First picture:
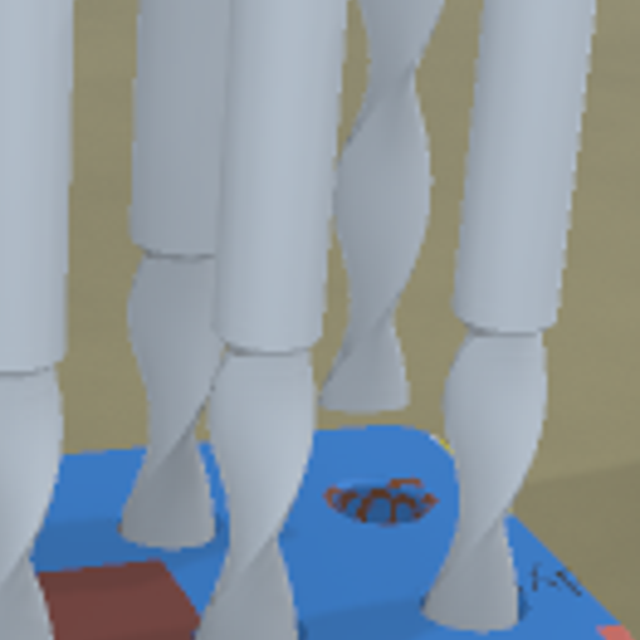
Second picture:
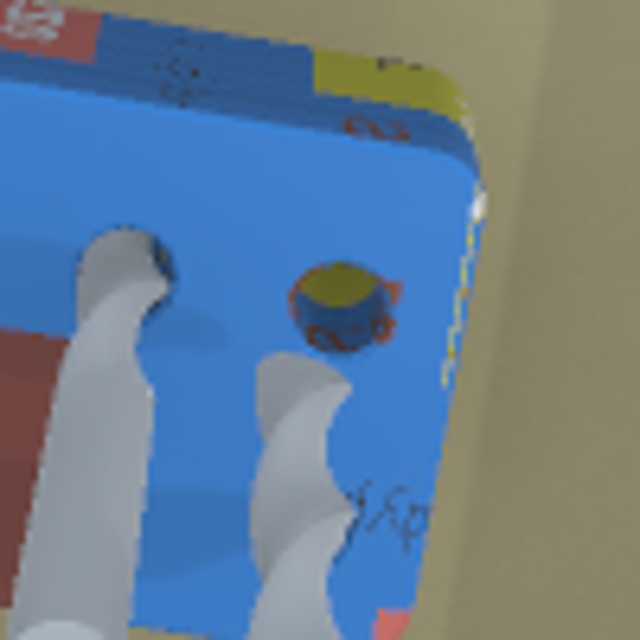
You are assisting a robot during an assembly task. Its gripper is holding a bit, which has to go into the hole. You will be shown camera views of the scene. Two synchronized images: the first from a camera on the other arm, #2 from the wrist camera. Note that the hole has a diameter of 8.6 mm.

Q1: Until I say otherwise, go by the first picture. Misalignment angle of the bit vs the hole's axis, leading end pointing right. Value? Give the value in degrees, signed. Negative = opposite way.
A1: 0.0

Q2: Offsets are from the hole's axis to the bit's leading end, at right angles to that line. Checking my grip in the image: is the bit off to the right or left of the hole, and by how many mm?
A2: Left, 2 mm

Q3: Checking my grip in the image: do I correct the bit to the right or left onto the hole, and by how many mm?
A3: Right, 2 mm

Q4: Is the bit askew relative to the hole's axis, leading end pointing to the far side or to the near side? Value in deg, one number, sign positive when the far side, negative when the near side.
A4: 0.0

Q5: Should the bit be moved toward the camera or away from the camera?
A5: away from the camera

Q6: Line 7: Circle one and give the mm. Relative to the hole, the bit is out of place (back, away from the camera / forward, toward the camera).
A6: Forward, toward the camera, 3 mm
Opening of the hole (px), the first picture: [379, 499]
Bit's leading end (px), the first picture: [363, 403]
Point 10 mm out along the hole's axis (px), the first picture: [388, 399]
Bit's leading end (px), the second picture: [303, 377]
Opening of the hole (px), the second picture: [339, 312]
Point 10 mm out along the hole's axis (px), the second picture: [341, 362]
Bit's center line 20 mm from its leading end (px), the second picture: [302, 494]
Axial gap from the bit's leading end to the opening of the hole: 11 mm
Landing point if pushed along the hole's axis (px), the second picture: [303, 323]
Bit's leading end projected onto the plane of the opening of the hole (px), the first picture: [353, 510]

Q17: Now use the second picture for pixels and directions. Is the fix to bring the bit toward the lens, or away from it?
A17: Toward the lens, 1 mm.
